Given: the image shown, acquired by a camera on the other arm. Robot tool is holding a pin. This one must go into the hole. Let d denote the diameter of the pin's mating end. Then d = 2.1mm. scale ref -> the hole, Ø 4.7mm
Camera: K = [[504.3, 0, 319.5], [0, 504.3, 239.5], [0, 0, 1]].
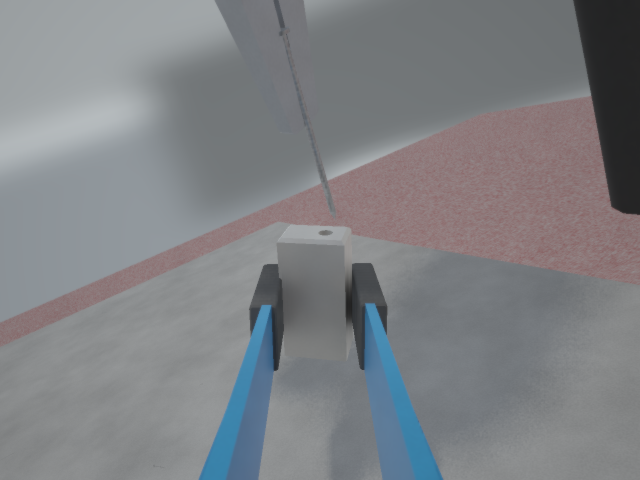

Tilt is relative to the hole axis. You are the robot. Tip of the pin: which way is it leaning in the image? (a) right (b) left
a

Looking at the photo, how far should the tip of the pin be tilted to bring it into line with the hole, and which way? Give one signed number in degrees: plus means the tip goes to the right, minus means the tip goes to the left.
-12°

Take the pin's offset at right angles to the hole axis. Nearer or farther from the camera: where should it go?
nearer

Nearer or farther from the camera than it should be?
farther

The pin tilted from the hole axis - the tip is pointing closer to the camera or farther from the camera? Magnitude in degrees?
Farther, 16°

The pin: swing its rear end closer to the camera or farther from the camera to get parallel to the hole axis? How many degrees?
Farther, 16°

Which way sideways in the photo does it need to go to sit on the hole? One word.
left

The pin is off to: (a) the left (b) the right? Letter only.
b

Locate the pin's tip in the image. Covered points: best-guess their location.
(335, 219)

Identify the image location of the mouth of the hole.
(325, 232)

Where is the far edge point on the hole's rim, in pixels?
(325, 230)

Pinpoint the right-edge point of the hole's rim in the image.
(332, 232)

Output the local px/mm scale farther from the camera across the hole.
1.1

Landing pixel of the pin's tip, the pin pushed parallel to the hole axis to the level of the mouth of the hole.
(335, 225)

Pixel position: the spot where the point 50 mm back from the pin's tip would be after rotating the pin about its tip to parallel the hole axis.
(330, 59)

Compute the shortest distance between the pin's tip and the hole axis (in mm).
7 mm
